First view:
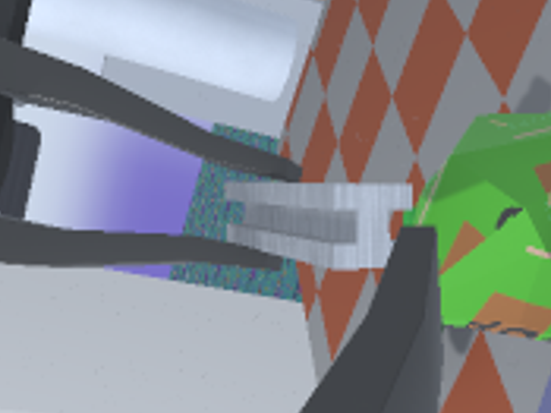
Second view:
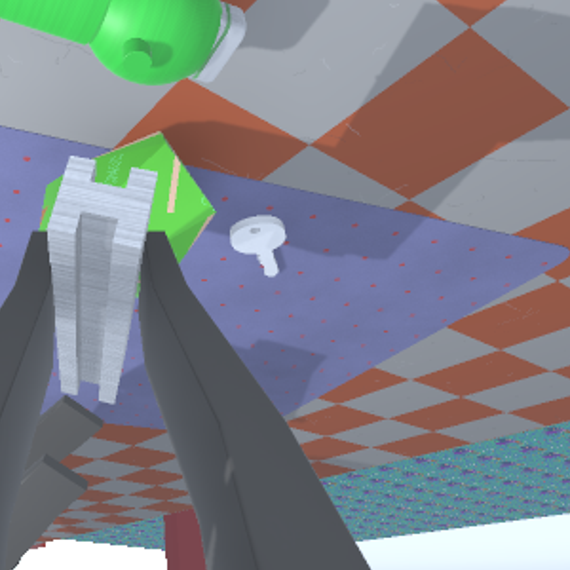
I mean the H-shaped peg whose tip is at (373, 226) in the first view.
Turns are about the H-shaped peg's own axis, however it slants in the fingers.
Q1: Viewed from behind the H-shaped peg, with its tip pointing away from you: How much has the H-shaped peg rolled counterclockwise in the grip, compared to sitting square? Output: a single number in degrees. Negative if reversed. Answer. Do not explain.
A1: -14
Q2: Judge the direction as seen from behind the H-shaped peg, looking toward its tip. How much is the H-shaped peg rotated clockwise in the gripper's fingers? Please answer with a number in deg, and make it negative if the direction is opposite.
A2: 14
